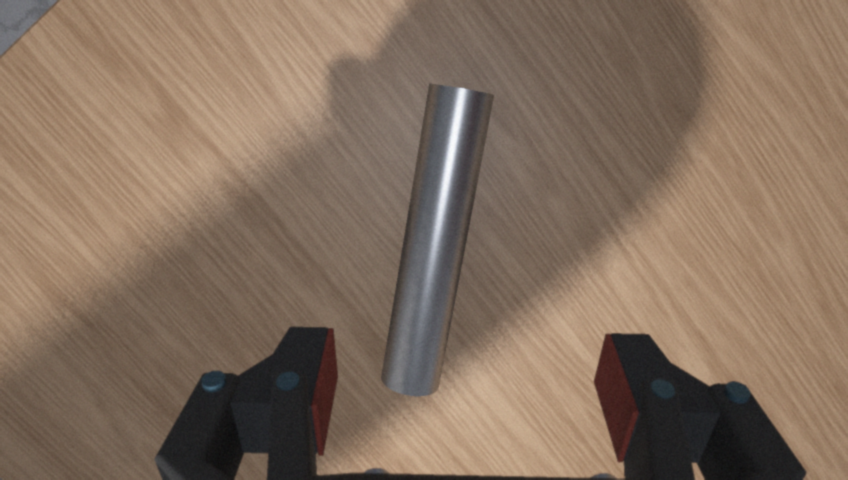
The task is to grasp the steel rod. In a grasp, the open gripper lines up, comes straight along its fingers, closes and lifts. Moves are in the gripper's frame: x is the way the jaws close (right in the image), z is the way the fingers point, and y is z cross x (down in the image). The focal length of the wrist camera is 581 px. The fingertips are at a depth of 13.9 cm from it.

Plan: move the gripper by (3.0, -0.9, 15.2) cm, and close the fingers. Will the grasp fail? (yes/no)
yes

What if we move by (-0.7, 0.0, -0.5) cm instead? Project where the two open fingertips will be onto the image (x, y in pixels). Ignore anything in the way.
(302, 366) and (572, 372)
